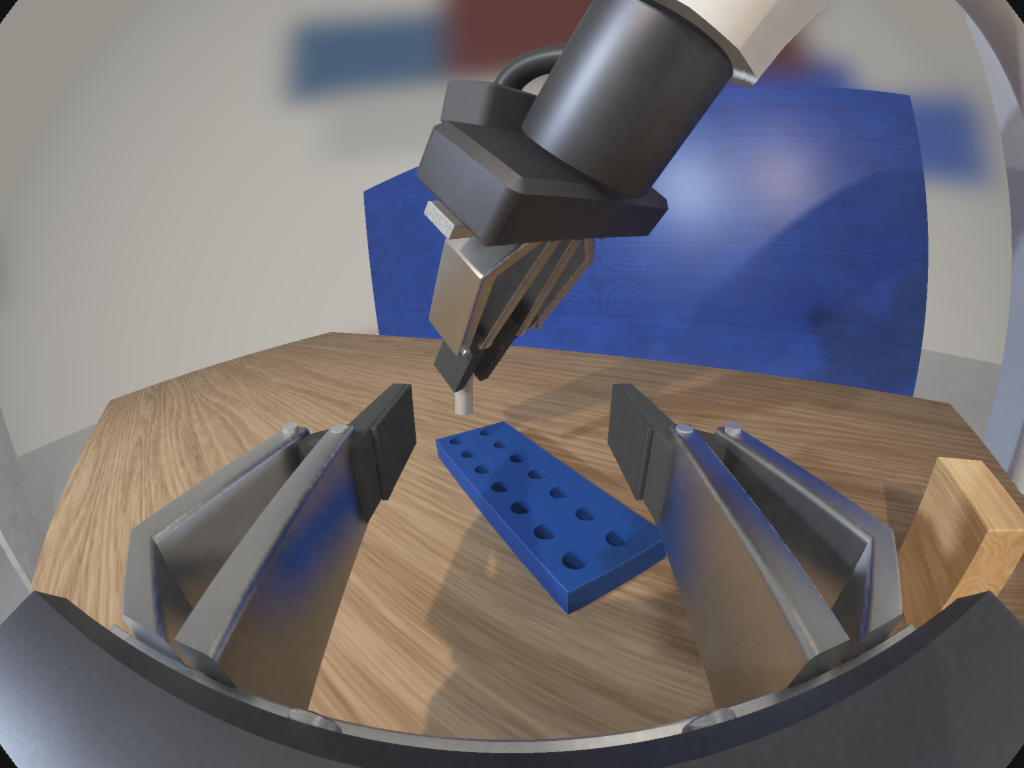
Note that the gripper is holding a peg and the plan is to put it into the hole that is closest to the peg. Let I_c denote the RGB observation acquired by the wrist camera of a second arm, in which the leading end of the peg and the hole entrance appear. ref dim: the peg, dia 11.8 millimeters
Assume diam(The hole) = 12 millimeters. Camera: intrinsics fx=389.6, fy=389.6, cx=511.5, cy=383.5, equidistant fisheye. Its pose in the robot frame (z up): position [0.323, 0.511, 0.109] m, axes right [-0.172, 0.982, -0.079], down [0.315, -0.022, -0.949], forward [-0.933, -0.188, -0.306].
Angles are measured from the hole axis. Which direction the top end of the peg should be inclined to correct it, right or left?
It should be inclined to the left.
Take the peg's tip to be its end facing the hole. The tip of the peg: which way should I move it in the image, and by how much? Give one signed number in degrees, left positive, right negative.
-6.3°
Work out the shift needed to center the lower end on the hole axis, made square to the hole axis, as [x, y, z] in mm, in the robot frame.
[-0.1, -0.1, 0.0]
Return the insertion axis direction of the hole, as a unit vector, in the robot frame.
[0.00, 0.00, -1.00]
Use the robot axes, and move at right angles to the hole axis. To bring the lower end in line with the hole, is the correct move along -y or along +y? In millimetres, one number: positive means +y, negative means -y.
-0.1
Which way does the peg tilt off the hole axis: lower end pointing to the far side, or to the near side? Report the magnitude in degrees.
near side, 1.0 degrees
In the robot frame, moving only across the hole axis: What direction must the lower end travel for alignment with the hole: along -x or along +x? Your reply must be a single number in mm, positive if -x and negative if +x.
0.1
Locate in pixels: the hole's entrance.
[469, 453]
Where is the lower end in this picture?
[464, 412]
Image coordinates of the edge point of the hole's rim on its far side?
[469, 449]
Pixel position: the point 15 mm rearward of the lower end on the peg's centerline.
[463, 389]
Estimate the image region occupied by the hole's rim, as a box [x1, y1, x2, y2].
[460, 449, 478, 458]
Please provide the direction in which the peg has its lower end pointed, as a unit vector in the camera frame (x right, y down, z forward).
[-0.03, 0.96, 0.27]
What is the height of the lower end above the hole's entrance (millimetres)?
30.8 mm
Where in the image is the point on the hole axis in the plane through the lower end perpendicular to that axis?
[463, 412]
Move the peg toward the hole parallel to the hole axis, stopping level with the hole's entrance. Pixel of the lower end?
[469, 453]
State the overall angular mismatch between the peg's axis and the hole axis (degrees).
6.4 degrees
